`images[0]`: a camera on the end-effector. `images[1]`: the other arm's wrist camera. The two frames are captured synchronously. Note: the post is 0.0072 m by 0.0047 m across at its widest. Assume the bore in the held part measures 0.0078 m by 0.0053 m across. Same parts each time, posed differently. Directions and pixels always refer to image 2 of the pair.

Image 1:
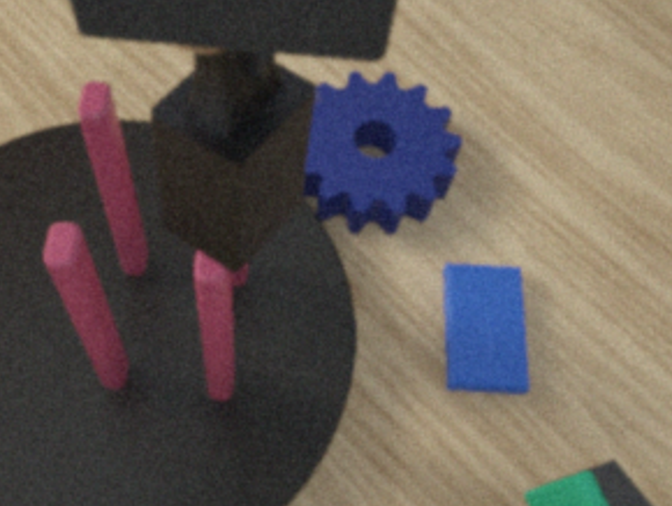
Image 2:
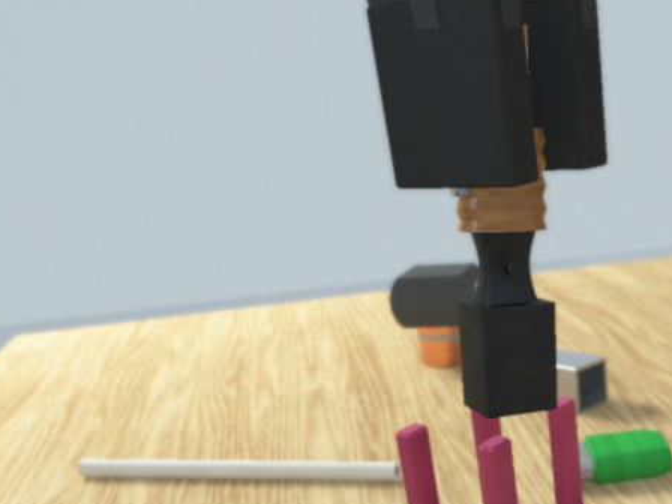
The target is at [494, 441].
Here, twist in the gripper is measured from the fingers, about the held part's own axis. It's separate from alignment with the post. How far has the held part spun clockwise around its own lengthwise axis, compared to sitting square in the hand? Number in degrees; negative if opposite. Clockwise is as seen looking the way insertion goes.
31
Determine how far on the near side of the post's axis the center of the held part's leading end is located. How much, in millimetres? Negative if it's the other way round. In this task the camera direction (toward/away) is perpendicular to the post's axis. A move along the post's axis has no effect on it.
-1
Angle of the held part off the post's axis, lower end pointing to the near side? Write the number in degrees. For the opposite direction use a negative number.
4
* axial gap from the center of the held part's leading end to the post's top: 6 mm

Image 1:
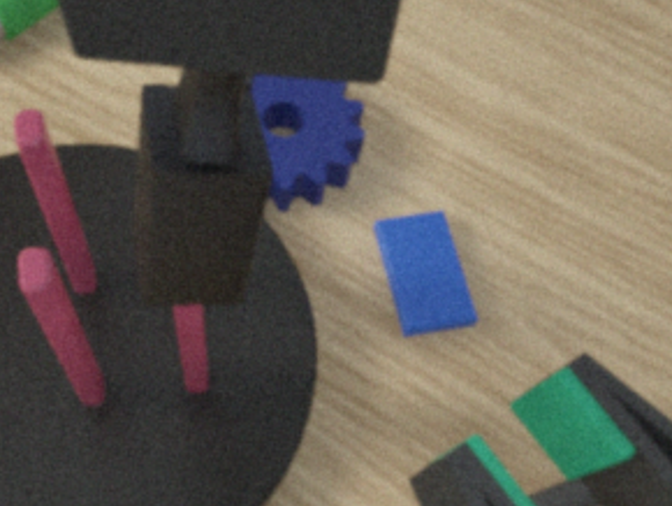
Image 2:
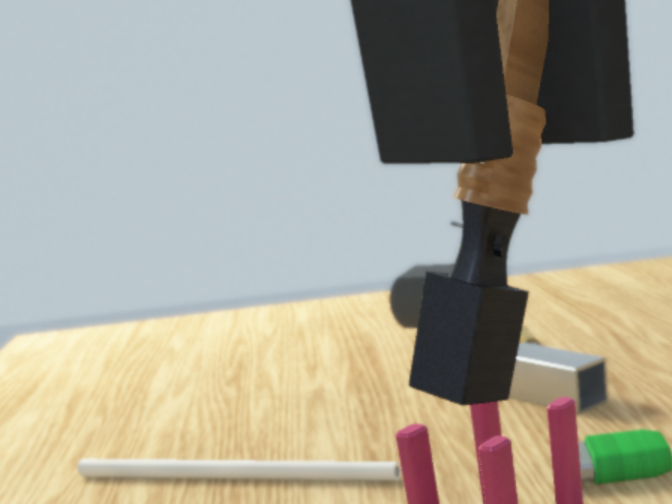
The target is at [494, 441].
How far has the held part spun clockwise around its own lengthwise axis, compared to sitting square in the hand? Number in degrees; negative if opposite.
-13
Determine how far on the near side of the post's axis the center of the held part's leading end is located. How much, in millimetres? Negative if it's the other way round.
8
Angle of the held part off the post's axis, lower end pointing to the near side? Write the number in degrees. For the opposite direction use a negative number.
5
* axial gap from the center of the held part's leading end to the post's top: 13 mm
